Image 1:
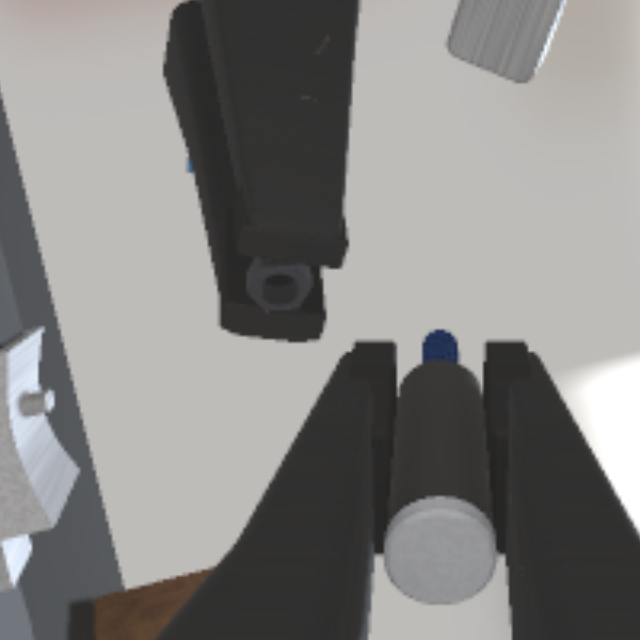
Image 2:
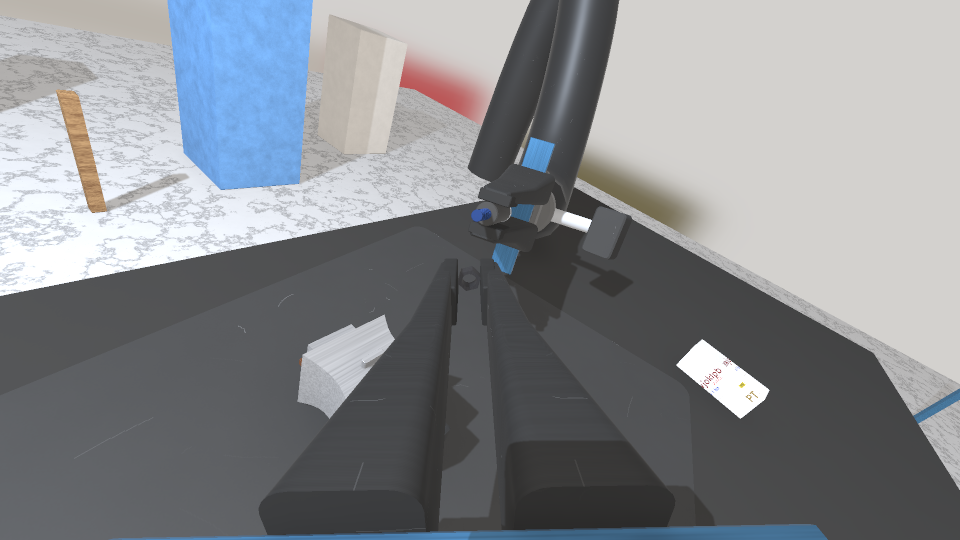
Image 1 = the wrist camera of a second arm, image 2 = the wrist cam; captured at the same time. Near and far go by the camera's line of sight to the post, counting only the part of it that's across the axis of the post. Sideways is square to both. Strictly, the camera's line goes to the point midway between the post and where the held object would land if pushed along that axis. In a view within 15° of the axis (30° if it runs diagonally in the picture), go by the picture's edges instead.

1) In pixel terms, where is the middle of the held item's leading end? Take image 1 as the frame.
(279, 289)
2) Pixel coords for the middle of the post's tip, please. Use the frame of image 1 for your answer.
(440, 345)
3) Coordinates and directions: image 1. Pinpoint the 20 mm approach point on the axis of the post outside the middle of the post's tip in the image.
(440, 301)
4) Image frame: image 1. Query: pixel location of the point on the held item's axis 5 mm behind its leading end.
(278, 271)
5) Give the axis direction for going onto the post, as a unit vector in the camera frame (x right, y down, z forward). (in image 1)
[0.00, 0.40, -0.92]
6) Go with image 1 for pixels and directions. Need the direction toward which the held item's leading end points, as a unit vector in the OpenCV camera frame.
[0.14, 0.68, -0.72]
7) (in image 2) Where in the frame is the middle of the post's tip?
(476, 215)
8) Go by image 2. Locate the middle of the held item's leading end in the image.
(469, 275)
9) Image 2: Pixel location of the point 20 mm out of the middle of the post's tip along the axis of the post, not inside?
(464, 217)
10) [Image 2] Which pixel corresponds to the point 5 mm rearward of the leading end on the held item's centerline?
(469, 280)
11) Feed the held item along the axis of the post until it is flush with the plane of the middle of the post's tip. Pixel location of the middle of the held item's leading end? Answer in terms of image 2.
(473, 272)
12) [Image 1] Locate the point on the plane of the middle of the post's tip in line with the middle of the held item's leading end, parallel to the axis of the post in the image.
(273, 306)
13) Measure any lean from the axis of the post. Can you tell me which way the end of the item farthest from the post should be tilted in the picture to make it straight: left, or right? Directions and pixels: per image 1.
Right
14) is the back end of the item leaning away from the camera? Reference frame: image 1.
no
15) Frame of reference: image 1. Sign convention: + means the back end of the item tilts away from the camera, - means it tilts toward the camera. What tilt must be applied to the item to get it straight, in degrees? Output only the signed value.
+18
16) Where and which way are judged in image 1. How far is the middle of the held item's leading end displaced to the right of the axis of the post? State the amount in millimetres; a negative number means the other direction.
-28.0
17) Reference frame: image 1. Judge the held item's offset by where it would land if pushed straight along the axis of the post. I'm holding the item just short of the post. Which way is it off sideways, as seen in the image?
Left.
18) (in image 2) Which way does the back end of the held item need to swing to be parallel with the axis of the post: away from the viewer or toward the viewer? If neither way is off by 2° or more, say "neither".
Away
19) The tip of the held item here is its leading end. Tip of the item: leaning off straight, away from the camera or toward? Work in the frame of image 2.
Away
